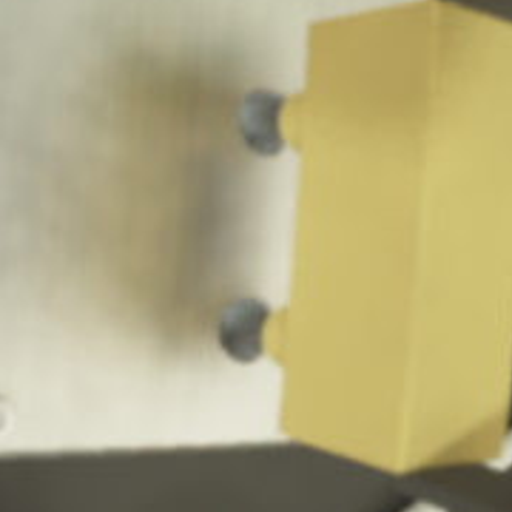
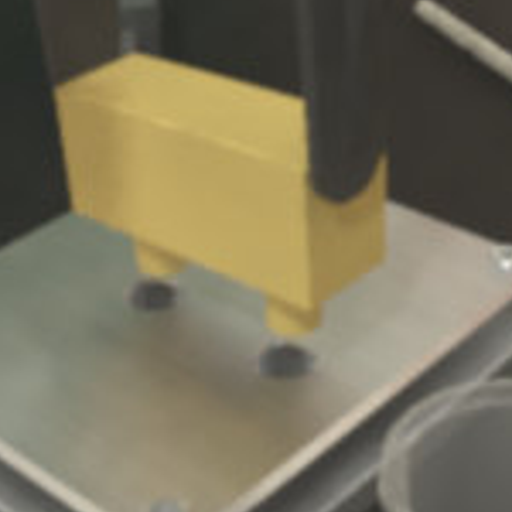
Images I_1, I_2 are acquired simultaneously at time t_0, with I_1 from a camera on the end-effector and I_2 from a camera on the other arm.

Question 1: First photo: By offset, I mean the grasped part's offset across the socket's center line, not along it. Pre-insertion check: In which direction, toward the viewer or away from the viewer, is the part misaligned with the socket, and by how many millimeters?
Away from the viewer, 2.7 mm

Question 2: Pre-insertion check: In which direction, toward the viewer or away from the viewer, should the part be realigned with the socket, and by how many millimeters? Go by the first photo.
Toward the viewer, 2.7 mm

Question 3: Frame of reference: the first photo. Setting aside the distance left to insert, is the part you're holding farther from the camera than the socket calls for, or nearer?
Farther

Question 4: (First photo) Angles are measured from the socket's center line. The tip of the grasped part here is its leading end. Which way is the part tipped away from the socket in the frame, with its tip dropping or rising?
dropping

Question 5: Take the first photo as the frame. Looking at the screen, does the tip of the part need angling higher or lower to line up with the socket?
Higher

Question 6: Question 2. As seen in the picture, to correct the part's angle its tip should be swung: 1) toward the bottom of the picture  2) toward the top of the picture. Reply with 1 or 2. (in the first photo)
2
